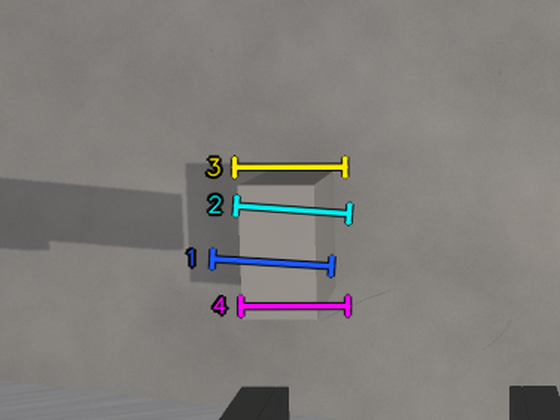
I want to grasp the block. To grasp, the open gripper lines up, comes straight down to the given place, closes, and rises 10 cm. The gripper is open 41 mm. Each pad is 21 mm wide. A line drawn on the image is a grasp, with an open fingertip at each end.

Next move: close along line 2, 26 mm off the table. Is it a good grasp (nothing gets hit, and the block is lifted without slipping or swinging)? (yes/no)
yes
